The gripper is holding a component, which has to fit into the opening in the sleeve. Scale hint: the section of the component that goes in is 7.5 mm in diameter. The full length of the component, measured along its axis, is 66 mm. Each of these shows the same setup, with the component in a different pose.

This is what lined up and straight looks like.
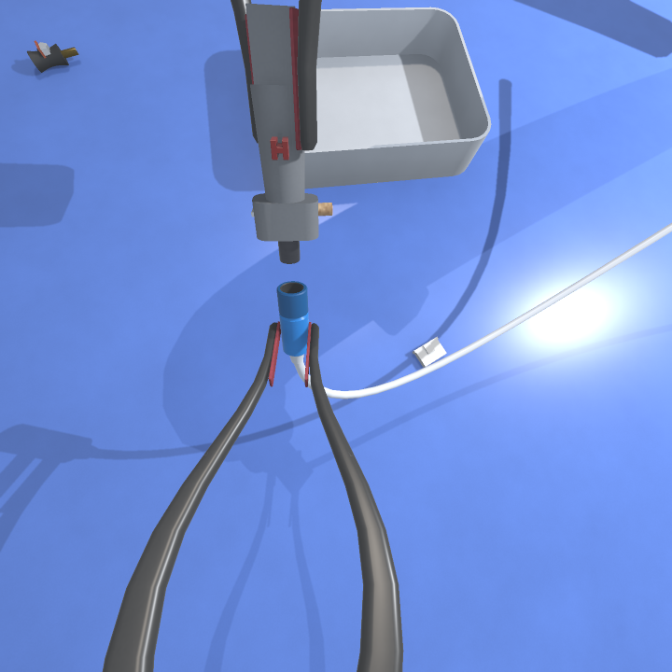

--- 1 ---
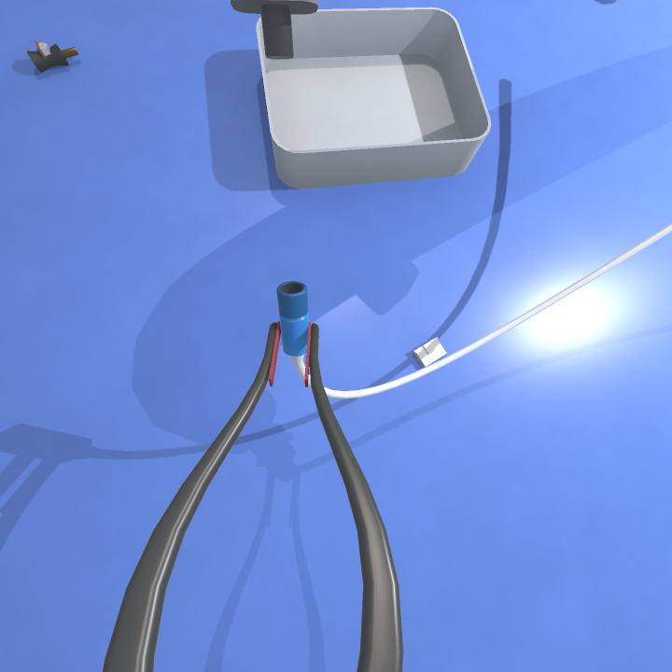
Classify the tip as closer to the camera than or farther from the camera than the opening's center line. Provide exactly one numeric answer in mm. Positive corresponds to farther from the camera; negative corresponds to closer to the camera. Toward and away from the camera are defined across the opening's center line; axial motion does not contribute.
+1.4

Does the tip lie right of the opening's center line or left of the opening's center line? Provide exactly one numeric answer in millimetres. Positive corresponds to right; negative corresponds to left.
+1.1

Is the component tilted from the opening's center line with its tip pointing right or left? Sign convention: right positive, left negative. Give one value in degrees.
+2
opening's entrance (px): (292, 287)

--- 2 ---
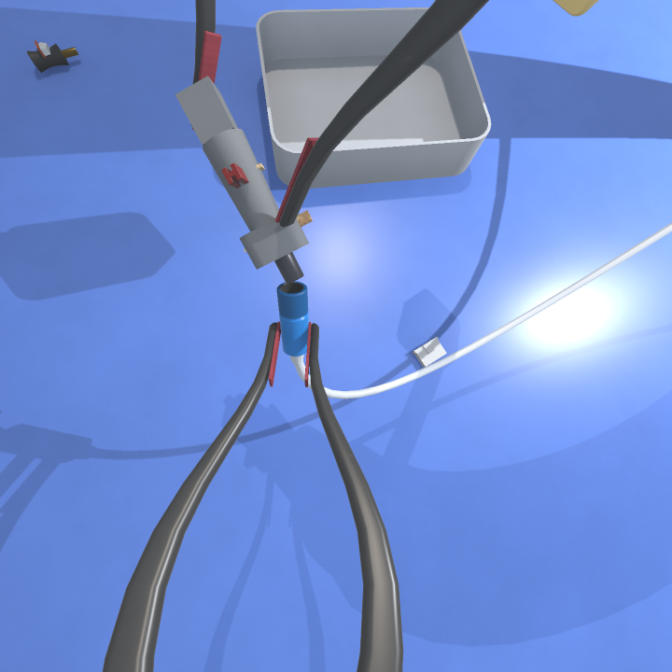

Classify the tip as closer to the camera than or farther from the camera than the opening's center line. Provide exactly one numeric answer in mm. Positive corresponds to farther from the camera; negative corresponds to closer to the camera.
-1.9

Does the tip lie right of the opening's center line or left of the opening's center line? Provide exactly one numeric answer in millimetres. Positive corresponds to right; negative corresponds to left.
+1.5

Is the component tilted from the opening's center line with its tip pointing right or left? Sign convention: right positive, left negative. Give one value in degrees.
+24
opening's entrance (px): (292, 287)

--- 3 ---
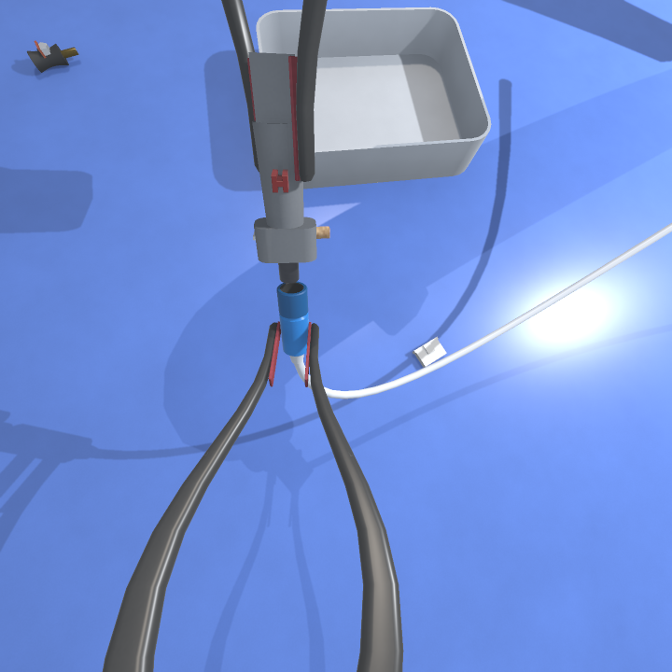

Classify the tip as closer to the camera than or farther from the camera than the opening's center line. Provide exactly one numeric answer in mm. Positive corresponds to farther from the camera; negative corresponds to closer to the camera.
+1.5

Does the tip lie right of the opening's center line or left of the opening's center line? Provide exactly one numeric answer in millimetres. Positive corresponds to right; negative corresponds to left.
-0.7

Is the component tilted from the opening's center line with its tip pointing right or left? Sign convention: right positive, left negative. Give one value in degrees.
0
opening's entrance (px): (292, 287)

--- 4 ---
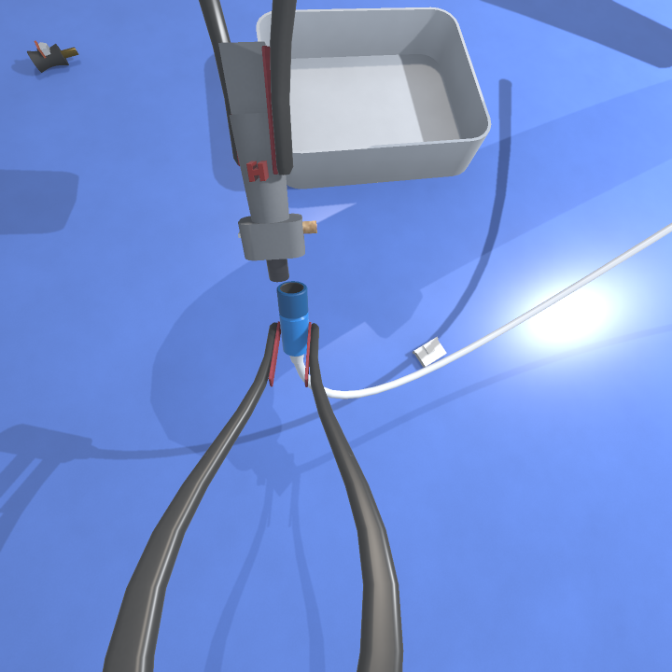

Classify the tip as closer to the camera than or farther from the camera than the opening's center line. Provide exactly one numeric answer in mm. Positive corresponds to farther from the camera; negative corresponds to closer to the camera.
-1.1

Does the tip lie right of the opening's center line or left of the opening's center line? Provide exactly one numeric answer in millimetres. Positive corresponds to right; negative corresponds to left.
-4.4

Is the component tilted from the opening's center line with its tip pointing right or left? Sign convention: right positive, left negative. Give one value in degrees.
+3
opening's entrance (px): (292, 287)

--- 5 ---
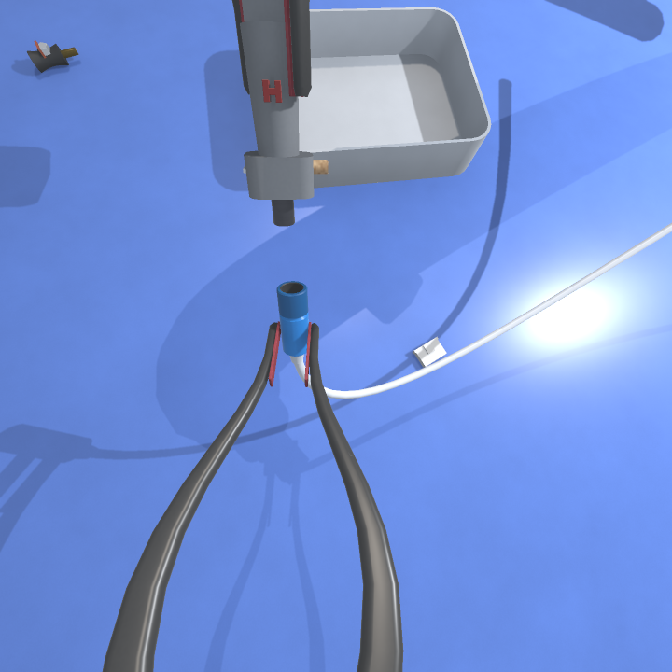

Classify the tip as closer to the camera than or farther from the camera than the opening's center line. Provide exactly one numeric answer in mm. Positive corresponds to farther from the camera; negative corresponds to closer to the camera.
+3.7

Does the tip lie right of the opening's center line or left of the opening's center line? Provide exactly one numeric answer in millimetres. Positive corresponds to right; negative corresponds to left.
-1.0

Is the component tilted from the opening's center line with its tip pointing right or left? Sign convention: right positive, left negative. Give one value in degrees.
0
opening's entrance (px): (292, 287)
